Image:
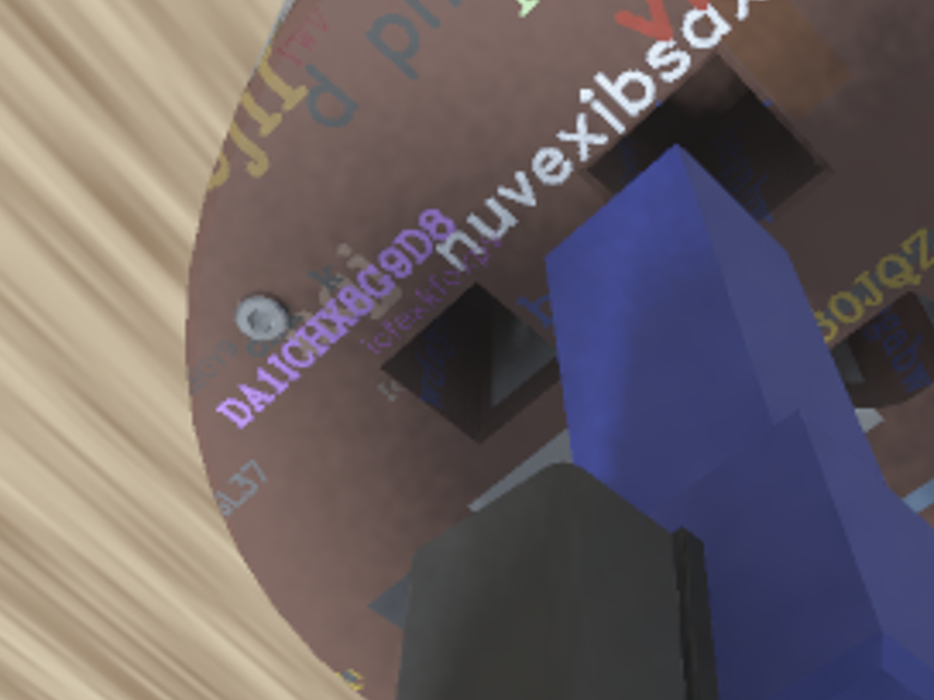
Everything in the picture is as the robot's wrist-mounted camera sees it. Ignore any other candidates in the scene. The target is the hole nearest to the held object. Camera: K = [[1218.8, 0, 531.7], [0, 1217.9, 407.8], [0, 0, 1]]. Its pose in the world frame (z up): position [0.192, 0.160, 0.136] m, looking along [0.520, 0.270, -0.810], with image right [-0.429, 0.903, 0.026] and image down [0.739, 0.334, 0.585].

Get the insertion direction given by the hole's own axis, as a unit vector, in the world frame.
[0.00, 0.00, -1.00]

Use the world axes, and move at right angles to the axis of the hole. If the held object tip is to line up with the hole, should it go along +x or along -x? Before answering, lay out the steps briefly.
Move right ≈ 5.4 mm, along [-0.69, 0.72, 0.00]
Move to the far side ≈ -2.1 mm, along [0.72, 0.69, 0.00]
x: 5.4 × -0.69 + -2.1 × 0.72 = -5.2 mm
Final answer: -x

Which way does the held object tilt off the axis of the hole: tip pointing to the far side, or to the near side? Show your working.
If it were straight, the held object would be seen about 30° from end-on
It's seen about 33° from end-on
Its rear end leans 33 - 30 = 3° to the far side, so its tip points to the near side
Final answer: near side

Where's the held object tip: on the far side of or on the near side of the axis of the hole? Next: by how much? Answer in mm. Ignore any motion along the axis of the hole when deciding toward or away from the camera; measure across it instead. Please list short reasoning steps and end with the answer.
Tip at [666, 254], hole at [706, 172]
Gap along the axis ≈ 8.6 mm
Pushed straight in, it lands at [655, 209]
Its miss has a component of 20.5 px to the far side
Scale that way ≈ 9.75 px/mm
Offset = 20.5 / 9.75 = 2.1 mm
Final answer: far side, 2.1 mm

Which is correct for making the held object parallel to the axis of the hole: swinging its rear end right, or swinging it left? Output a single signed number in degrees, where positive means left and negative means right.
1

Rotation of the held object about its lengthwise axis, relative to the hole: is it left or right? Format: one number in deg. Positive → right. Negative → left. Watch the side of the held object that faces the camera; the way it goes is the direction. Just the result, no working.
0

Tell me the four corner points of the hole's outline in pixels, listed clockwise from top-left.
[587, 173], [718, 55], [825, 172], [696, 277]

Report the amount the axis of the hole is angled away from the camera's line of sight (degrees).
27 deg

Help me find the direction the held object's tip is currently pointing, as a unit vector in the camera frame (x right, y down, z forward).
[-0.06, -0.63, 0.77]

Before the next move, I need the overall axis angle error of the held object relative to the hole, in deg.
4 deg
